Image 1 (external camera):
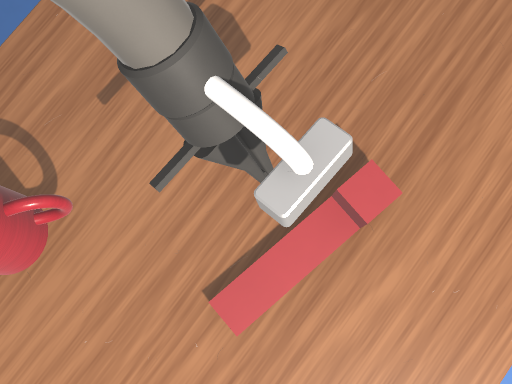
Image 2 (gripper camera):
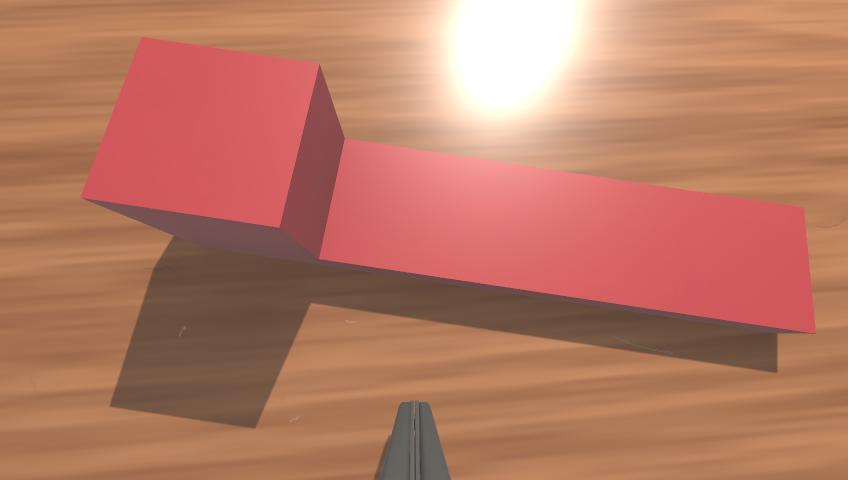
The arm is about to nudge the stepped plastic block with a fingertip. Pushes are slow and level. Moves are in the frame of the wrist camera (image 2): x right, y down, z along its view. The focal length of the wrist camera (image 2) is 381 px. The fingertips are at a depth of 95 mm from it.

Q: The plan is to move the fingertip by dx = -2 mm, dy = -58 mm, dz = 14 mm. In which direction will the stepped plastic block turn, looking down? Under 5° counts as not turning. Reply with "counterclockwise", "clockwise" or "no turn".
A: no turn
